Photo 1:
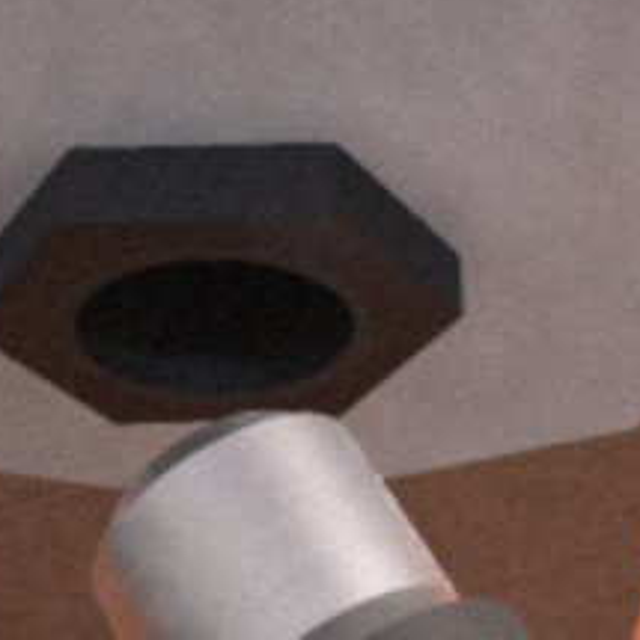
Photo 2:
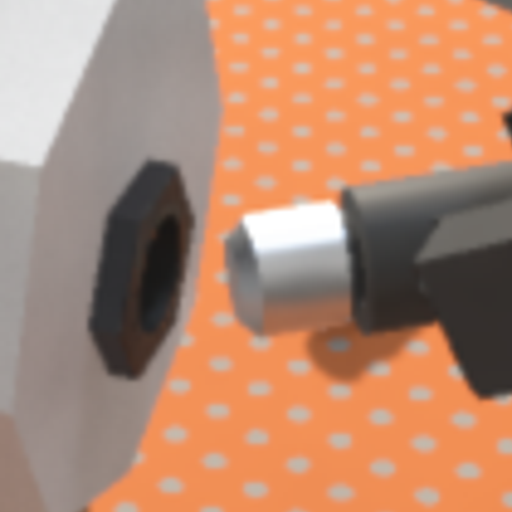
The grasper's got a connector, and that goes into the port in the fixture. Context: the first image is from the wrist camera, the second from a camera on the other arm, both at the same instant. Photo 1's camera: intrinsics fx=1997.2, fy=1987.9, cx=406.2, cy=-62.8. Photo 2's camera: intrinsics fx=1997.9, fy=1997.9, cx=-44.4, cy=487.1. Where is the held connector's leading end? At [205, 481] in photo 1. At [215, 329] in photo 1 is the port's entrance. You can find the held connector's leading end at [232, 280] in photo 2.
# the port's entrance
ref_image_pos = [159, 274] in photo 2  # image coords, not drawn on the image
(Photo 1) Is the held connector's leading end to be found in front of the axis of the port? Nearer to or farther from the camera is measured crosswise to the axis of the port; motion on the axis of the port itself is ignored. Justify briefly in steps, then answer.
Photo 1: tip at [205, 481], port at [215, 329]
Photo 2: tip at [232, 280], port at [159, 274]
Let g be the gap along the axis, d the offset away from photo 1's camera, and s the offset to the right in photo 1
s ≈ -0.3 mm
In photo 1 it looks 7.2 mm out along the axis: 0.88 g + 0.48 d = 7.2
In photo 2 it looks -0.9 mm across the axis (down is positive): 0.86 d - 0.51 s = -0.9
Solving: g = 8.8 mm, d = -1.2 mm
=> yes

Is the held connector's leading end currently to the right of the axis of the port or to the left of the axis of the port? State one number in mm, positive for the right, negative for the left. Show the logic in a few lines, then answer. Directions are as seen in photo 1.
Tip at [205, 481], port at [215, 329]
Gap along the axis ≈ 8.8 mm
Pushed straight in, it lands at [210, 317]
Its miss has a component of 5.2 px to the left
Scale that way ≈ 19.76 px/mm
Offset = 5.2 / 19.76 = 0.3 mm
=> -0.3

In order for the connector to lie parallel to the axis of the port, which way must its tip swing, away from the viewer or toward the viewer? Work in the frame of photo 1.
toward

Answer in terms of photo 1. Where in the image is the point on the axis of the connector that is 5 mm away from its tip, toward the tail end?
[255, 565]

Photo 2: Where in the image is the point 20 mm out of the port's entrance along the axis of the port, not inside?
[328, 307]

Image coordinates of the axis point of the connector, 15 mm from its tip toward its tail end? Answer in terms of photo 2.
[363, 260]

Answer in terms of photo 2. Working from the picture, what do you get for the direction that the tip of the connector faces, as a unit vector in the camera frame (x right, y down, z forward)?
[-0.99, 0.15, 0.01]

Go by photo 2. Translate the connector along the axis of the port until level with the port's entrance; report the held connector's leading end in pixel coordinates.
[159, 266]

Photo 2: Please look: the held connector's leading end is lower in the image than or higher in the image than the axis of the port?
higher

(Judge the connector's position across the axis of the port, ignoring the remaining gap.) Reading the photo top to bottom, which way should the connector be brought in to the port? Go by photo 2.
Toward the bottom
